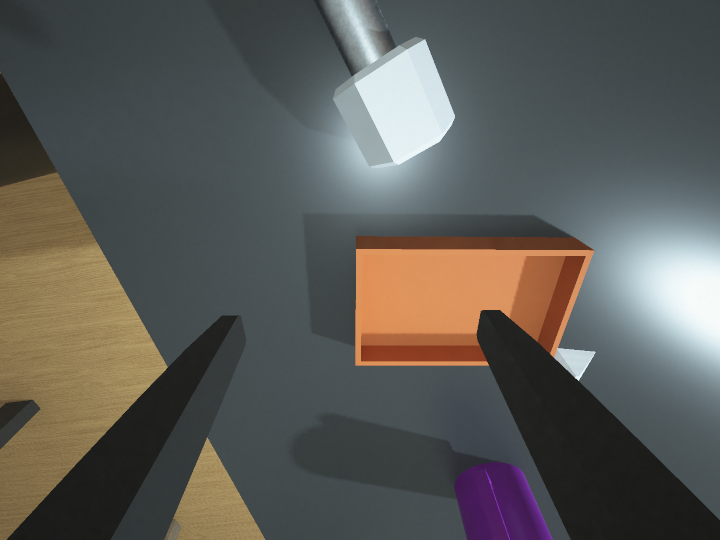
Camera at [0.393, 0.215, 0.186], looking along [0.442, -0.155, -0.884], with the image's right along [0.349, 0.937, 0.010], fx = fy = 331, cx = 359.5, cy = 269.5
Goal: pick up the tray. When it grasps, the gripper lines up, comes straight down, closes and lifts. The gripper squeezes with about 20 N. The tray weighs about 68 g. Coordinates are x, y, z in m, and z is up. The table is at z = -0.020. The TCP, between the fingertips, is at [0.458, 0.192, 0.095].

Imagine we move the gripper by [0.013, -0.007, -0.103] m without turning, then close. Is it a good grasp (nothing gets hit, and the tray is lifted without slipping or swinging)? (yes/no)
no

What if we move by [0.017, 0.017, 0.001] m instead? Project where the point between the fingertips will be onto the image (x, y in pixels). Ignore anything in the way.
[423, 348]

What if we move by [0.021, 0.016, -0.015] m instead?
[415, 330]
